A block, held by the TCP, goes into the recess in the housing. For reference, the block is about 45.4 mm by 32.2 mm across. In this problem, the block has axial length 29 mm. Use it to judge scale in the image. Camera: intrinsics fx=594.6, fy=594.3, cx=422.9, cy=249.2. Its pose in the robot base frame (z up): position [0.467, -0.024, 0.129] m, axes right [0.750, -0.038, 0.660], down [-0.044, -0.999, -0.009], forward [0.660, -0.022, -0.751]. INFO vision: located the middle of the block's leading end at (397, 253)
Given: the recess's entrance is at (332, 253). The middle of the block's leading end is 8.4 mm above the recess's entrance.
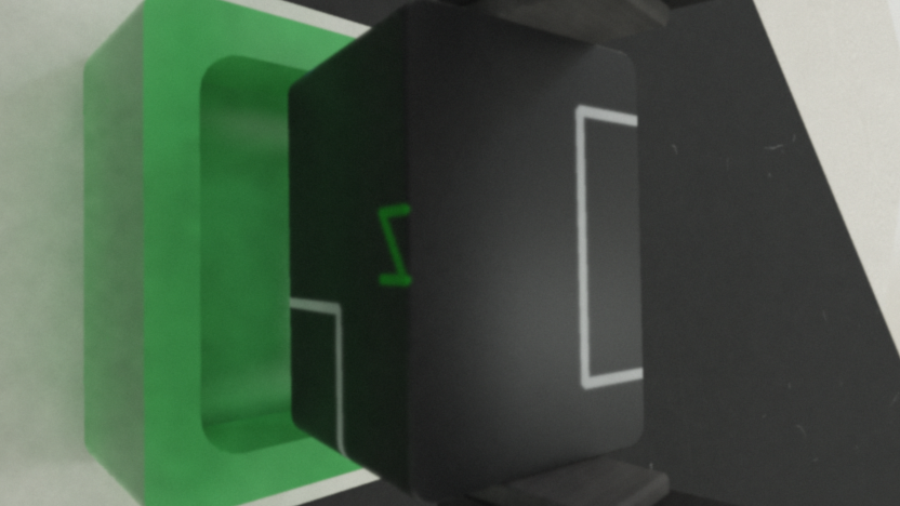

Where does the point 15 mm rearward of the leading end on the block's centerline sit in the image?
(461, 251)

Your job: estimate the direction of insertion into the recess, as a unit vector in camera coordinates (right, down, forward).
[-0.66, 0.01, 0.75]

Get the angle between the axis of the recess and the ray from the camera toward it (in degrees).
33

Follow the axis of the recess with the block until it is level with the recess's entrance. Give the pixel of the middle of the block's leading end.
(362, 253)

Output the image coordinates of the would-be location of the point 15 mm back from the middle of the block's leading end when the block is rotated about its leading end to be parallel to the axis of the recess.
(473, 253)

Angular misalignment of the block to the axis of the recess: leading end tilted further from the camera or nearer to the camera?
Further

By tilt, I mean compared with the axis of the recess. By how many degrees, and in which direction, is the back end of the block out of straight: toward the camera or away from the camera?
8°, toward the camera

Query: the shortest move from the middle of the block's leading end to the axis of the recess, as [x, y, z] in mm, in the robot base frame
[-5.4, 0.3, 0.0]

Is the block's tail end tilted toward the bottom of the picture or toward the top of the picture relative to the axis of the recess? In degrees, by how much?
1° up

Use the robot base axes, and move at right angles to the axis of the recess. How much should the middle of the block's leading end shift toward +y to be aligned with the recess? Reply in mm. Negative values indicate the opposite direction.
0.3

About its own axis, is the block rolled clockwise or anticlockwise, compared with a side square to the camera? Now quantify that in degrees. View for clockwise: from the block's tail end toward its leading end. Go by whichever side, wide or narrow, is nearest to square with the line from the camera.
1° clockwise

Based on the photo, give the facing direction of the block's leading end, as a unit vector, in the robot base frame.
[0.14, -0.02, -0.99]

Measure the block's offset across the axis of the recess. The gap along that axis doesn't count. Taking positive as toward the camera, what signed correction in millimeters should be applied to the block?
+5.4 mm

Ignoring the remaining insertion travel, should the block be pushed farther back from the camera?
No.

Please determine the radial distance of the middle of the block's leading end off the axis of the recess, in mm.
5.4
